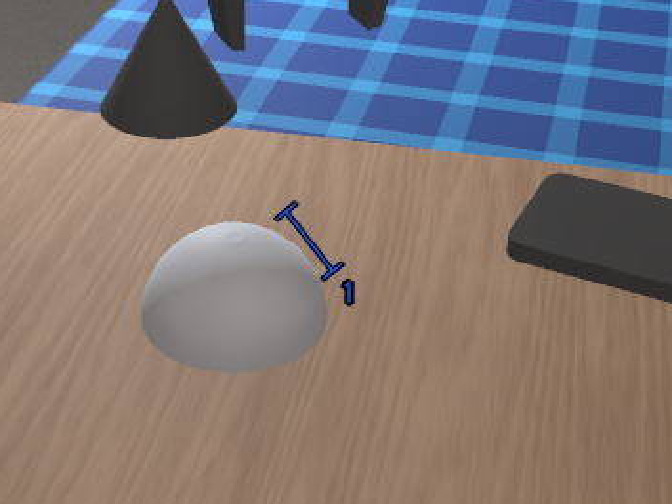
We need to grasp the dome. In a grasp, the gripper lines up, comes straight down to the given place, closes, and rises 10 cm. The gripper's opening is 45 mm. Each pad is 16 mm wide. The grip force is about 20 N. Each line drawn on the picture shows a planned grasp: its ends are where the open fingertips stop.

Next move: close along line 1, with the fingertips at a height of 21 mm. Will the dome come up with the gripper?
No.
